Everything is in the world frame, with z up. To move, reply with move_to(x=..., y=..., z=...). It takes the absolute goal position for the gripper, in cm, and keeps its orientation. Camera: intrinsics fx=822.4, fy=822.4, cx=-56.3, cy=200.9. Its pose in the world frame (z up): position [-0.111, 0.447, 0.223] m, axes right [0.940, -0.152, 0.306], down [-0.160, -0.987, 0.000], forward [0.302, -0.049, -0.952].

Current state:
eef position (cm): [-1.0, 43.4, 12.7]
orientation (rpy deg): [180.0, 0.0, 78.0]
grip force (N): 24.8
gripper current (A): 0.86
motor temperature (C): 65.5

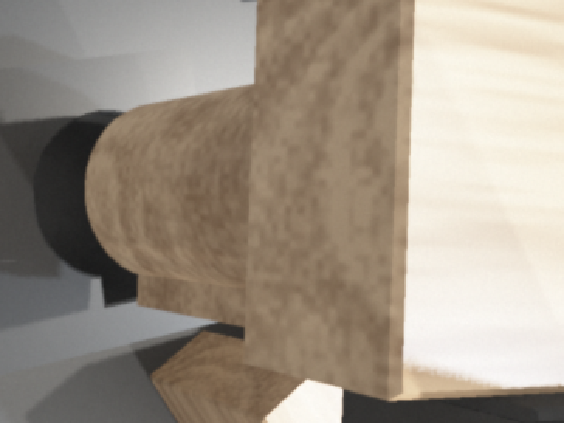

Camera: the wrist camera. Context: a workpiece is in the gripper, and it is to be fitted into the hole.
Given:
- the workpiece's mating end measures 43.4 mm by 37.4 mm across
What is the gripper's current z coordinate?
12.7

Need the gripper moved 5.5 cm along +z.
move_to(x=-1.0, y=43.4, z=18.2)

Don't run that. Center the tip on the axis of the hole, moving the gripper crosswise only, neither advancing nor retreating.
move_to(x=-1.4, y=43.4, z=12.7)
